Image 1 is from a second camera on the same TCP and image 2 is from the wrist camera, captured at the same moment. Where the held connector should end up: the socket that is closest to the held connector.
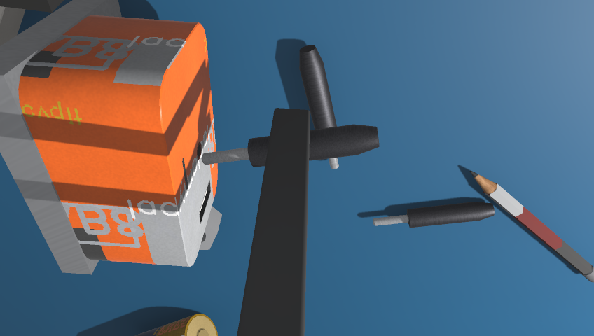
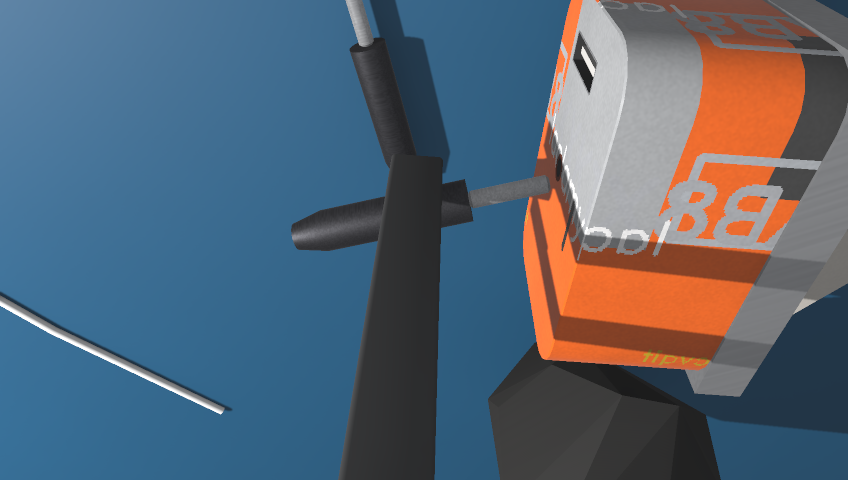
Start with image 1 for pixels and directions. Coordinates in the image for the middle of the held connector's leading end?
(203, 159)
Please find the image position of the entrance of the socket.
(199, 150)
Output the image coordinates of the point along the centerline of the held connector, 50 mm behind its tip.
(349, 140)
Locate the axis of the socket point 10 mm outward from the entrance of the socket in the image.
(227, 152)
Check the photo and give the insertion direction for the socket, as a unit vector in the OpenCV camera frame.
[-1.00, -0.07, 0.00]
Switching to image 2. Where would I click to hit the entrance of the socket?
(559, 167)
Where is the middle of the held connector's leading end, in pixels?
(549, 183)
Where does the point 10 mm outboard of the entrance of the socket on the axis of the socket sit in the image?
(515, 164)
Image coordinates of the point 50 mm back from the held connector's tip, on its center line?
(333, 228)
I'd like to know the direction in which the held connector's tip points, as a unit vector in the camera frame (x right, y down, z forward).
[0.97, -0.20, -0.12]
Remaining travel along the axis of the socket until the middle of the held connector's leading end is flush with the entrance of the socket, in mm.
2.9 mm
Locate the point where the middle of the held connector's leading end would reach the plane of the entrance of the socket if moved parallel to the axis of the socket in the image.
(562, 184)
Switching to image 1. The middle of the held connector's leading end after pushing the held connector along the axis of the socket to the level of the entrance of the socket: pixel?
(195, 158)
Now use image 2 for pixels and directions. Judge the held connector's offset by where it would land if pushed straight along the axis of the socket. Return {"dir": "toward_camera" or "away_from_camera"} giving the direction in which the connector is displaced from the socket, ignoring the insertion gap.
{"dir": "toward_camera"}
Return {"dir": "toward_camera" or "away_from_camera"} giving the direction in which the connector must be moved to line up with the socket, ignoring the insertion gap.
{"dir": "away_from_camera"}
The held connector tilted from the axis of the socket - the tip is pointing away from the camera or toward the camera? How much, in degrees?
Toward, 5°
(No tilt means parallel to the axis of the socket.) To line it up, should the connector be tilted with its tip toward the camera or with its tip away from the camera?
Tilt it 5° with its tip away from the camera.
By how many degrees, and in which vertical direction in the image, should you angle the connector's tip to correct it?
16° down
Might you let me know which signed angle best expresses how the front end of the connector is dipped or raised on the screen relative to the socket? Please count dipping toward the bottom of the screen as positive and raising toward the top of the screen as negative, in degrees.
-16°
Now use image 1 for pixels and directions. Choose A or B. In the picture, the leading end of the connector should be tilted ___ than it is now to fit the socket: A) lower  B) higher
B
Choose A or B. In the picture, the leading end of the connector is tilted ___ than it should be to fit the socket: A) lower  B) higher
A
